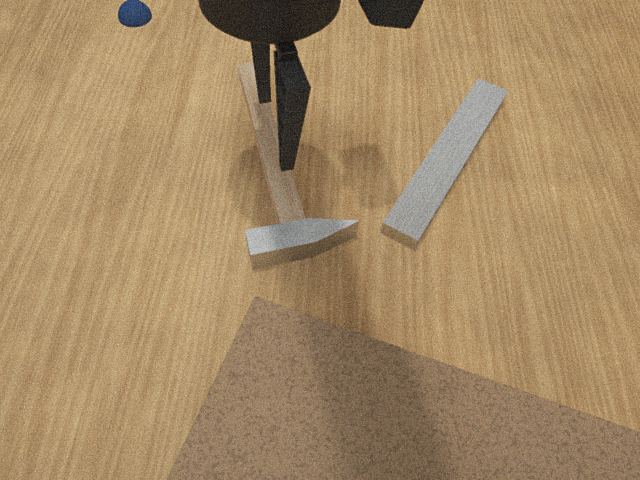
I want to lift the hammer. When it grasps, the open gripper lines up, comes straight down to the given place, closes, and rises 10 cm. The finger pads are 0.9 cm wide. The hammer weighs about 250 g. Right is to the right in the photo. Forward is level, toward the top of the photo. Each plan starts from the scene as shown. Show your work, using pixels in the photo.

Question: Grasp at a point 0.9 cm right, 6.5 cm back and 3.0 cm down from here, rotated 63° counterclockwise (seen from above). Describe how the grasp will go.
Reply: Open fingertips: [241, 218] and [327, 235]
Their height above the table: 1.1 cm
Way in: a finger hits the hammer at [329, 222].
Answer: A finger hits the hammer on the way in.

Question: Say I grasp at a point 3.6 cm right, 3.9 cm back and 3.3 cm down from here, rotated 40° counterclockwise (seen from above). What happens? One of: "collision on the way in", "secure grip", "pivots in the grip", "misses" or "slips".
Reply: Open fingertips: [287, 182] and [356, 222]
Their height above the table: 0.8 cm
Way in: a finger hits the hammer at [289, 172].
Answer: collision on the way in

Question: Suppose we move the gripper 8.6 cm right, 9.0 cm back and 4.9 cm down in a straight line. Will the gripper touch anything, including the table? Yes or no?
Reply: Path of the gripper's tip: [275, 132] to [386, 271]
Height above the table: 4.1 cm to -0.8 cm
After 5.5 cm, a finger hits the hammer at [338, 223].
Answer: Yes

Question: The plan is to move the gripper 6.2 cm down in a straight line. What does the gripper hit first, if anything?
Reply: Path of the gripper's tip: [275, 132] to [277, 183]
Height above the table: 4.1 cm to -2.1 cm
After 2.5 cm, a finger hits the hammer at [280, 188].
Answer: The hammer

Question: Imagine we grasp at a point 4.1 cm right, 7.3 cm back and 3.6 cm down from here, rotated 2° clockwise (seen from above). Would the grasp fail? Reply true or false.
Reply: Open fingertips: [316, 206] and [338, 278]
Their height above the table: 0.5 cm
Way in: clear.
The fingers overlap it by 1.6 cm from their tips.
Width at the pads: 1.6 cm
Once gripped, the pads press on it about 15° from head-on.
Weight: about 250 g
Center of mass: [290, 227], 2.8 cm horizontally from the middle of where it's gripped
The pads can hold that.
Answer: false
